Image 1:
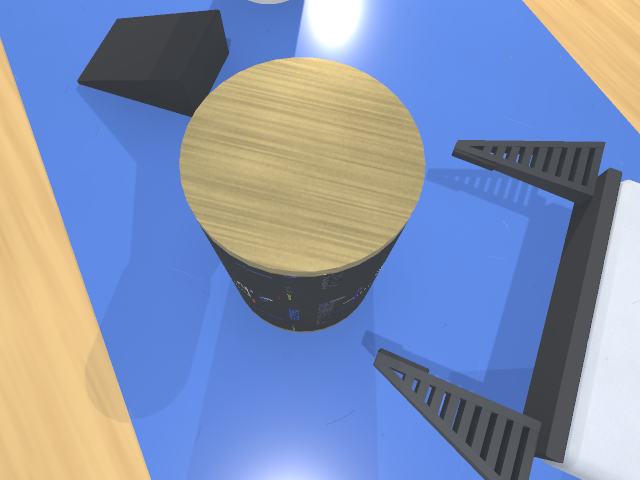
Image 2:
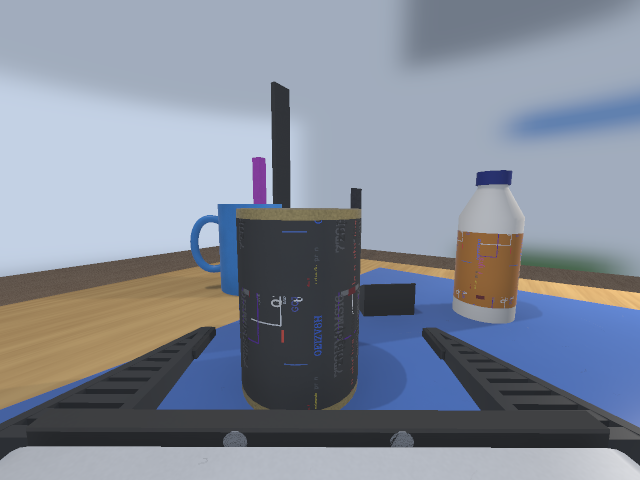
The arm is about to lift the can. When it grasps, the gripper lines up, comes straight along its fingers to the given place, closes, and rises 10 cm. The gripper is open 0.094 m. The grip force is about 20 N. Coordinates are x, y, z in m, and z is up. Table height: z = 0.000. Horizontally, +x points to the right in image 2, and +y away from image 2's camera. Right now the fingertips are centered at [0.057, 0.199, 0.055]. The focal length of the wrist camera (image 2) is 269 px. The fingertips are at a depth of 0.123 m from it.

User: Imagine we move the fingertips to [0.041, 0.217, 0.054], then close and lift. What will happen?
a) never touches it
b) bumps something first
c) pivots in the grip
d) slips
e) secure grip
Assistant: d
